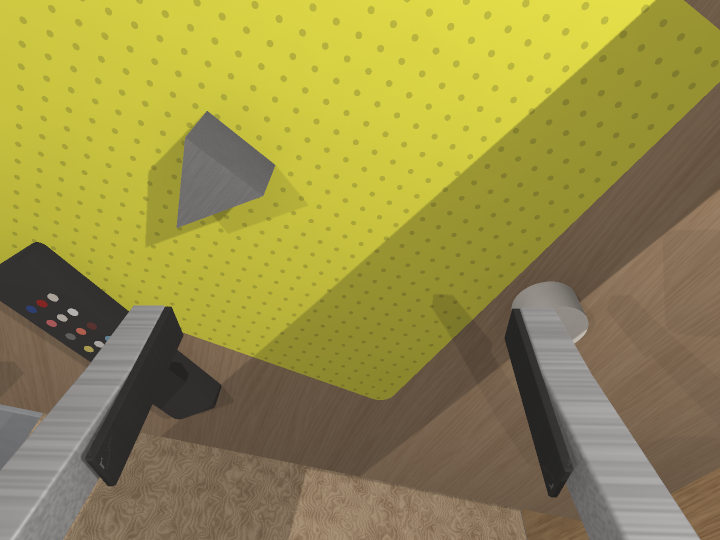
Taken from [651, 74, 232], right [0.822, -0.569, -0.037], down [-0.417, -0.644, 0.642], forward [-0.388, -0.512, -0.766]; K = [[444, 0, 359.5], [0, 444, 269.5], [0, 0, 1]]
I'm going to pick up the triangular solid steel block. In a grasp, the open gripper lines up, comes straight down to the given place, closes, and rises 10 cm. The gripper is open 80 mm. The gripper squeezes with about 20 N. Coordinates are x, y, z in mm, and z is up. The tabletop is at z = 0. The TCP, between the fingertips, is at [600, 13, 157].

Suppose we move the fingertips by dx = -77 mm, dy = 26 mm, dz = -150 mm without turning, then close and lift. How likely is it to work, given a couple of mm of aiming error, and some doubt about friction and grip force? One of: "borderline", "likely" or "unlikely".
borderline
